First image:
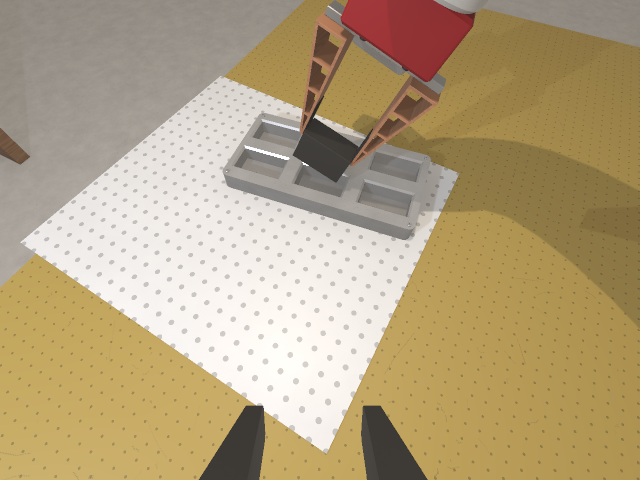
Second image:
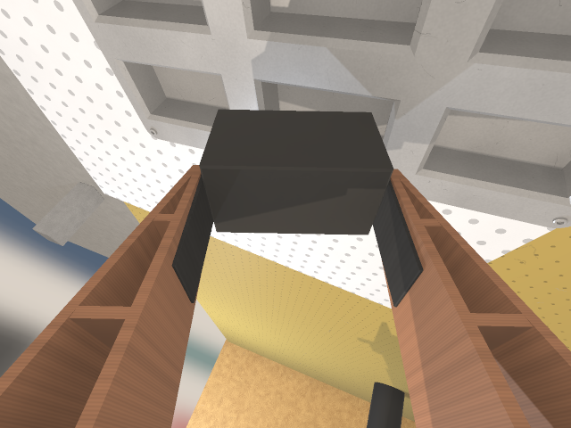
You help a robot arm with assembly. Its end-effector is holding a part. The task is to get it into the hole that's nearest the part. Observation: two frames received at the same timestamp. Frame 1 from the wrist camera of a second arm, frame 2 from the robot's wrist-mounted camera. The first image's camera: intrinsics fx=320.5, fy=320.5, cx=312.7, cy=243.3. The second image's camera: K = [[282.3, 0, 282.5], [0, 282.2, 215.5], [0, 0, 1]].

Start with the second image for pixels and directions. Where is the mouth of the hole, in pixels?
x=320, y=125
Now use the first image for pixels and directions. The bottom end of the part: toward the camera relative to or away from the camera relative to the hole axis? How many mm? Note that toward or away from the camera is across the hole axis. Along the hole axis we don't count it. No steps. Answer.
5.8 mm away
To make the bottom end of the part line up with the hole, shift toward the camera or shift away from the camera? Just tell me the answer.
toward
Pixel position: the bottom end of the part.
x=319, y=161
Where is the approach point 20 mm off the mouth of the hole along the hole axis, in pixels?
x=322, y=165
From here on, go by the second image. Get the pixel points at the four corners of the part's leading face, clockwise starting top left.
x=220, y=110, x=368, y=113, x=353, y=174, x=230, y=172
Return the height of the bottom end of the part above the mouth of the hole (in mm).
19.2
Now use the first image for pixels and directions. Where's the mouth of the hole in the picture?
x=321, y=179
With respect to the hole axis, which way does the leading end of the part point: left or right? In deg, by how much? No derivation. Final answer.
22° left
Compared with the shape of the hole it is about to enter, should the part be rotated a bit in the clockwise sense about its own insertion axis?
No
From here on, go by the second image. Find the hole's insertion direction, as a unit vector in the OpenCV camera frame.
[0.35, -0.78, 0.51]
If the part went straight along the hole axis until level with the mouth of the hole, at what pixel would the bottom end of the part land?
x=309, y=113
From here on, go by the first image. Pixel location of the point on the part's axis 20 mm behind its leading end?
x=327, y=147
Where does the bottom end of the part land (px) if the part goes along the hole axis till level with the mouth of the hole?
x=318, y=174
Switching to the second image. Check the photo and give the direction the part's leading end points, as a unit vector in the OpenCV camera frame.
[0.01, -0.74, 0.67]
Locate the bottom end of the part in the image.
x=293, y=145
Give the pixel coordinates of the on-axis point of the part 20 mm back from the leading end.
x=293, y=182
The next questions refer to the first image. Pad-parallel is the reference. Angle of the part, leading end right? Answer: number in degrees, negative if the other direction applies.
0
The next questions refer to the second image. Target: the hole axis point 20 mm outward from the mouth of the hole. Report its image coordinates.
x=305, y=158
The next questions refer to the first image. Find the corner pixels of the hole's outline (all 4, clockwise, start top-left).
x=303, y=163, x=348, y=175, x=340, y=195, x=293, y=182
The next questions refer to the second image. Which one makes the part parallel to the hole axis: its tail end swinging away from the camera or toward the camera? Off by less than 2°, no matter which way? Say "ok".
away
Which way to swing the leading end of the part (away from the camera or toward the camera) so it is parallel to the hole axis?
toward
